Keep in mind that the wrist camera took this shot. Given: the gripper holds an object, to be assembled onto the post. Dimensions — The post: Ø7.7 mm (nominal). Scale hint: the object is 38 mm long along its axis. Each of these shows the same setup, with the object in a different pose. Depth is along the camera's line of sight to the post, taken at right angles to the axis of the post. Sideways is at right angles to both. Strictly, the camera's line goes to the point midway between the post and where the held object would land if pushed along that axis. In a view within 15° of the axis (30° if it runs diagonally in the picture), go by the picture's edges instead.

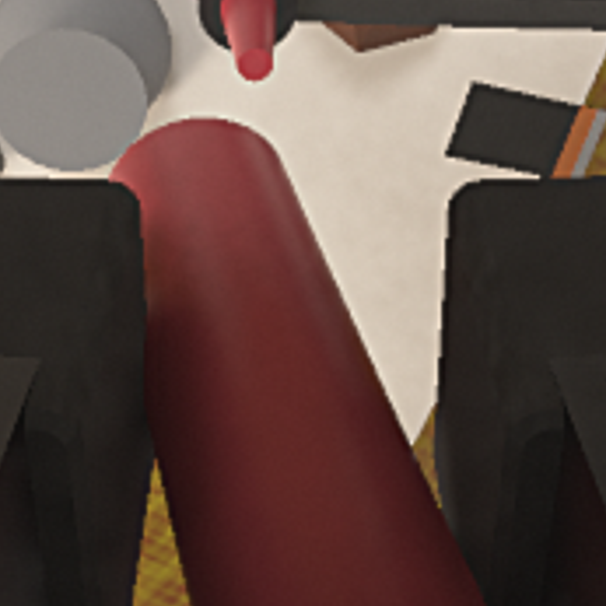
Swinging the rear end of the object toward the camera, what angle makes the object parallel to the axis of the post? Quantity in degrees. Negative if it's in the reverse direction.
1
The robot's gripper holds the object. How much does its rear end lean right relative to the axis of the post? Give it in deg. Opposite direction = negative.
9
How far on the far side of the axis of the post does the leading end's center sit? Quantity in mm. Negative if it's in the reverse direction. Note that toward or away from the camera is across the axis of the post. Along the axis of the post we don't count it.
3.3

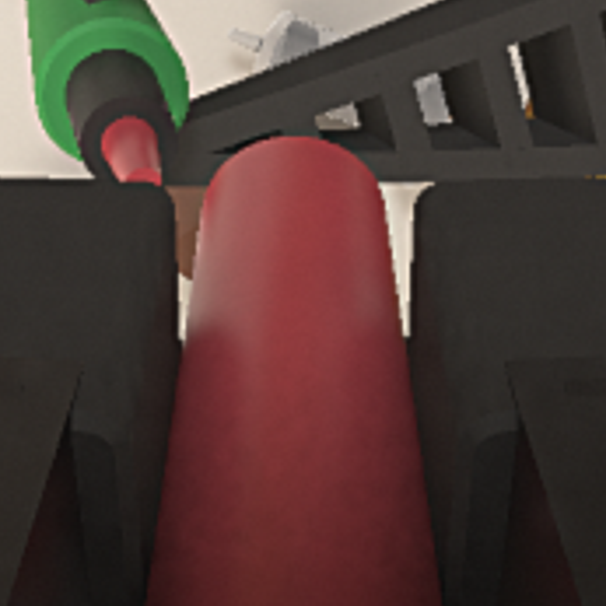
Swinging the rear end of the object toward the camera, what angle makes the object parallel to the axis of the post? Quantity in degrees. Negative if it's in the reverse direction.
1
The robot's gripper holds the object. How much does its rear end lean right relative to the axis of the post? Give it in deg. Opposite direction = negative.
-15

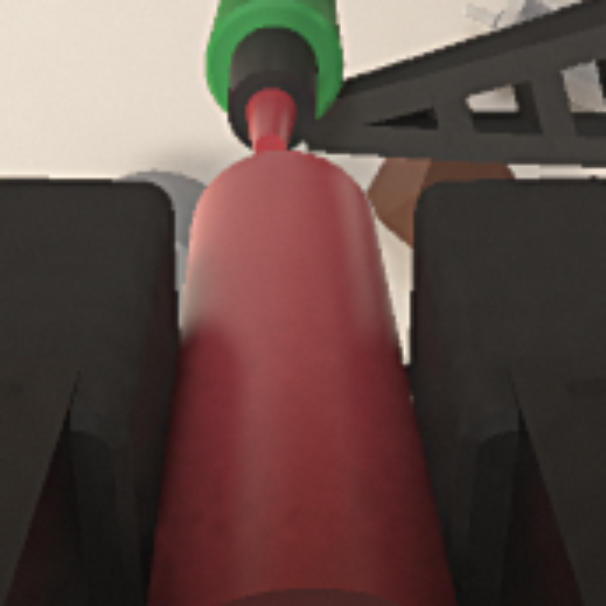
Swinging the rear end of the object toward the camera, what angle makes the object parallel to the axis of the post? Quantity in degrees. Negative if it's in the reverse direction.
2
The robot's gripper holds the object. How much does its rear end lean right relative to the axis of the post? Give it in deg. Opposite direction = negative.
2
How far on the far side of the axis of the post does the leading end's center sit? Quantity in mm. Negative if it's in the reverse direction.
-0.7

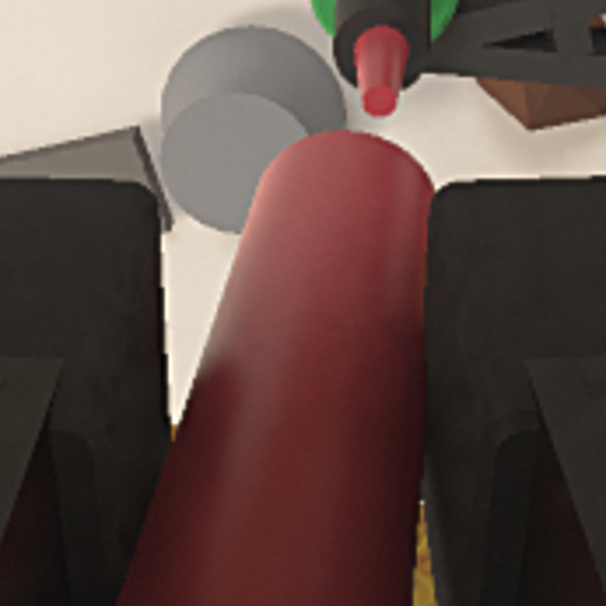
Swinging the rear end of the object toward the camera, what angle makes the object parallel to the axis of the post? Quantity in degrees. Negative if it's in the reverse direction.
0
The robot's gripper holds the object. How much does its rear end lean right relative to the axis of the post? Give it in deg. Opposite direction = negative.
-3
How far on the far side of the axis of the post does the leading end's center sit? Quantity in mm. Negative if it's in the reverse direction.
1.9
